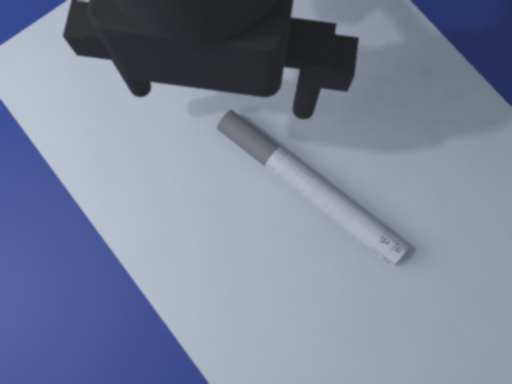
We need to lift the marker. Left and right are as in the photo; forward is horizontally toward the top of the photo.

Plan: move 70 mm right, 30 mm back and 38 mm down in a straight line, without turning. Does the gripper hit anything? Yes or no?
Yes
